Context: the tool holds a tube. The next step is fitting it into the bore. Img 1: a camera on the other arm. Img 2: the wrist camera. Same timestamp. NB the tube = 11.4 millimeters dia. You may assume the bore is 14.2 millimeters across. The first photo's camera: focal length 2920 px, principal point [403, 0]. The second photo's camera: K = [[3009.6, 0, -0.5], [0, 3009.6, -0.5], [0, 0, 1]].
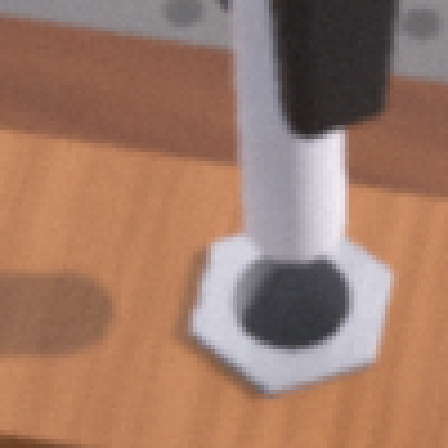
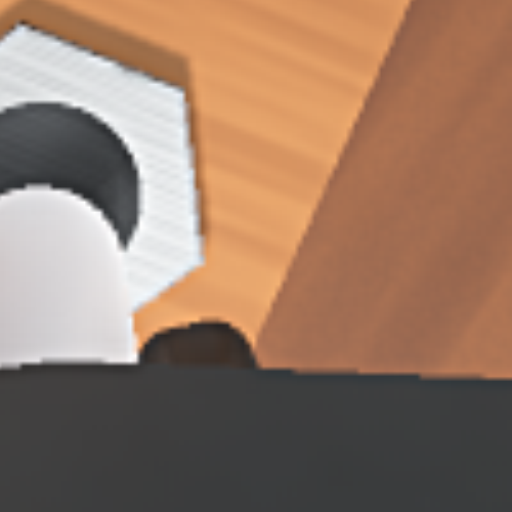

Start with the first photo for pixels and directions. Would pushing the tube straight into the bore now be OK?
Yes. It's lined up and straight, so push it straight in.
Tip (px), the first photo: [294, 221]
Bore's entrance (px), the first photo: [291, 299]
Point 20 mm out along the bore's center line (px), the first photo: [289, 203]
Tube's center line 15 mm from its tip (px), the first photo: [291, 144]
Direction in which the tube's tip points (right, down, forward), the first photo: [-0.01, 0.62, 0.79]
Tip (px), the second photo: [38, 270]
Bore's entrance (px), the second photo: [43, 198]
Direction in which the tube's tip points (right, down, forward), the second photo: [0.00, -0.18, 0.98]
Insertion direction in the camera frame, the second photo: [0.00, -0.19, 0.98]
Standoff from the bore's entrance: 17 mm
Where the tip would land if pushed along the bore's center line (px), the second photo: [35, 204]
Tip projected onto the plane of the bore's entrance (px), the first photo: [296, 302]
